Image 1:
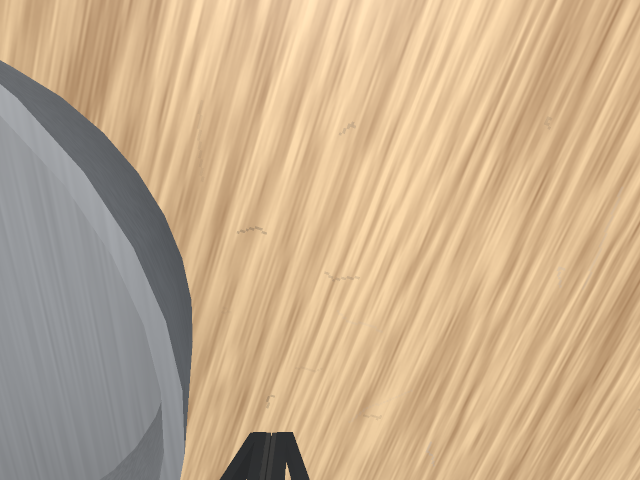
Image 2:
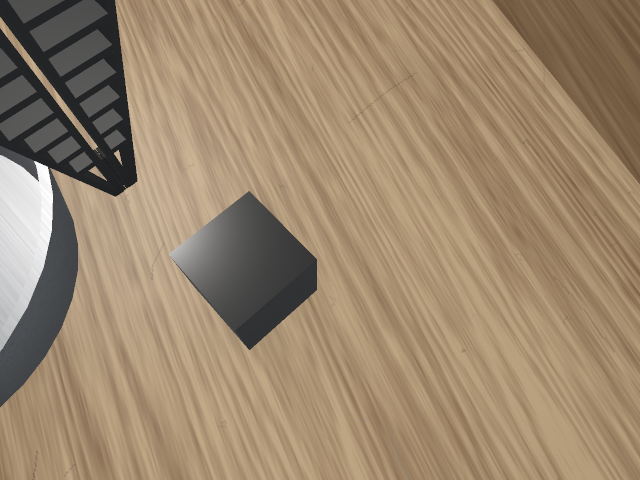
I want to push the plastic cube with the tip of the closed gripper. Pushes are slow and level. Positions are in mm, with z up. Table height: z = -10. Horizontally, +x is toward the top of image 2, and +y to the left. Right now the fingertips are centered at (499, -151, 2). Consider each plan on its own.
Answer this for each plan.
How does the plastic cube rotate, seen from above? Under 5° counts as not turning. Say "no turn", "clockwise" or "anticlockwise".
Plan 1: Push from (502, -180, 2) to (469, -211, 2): clockwise
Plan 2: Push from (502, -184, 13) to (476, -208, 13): clockwise
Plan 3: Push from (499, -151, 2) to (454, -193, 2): anticlockwise
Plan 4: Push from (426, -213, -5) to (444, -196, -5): clockwise
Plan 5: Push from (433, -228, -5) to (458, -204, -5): no turn
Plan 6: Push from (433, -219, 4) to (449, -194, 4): clockwise
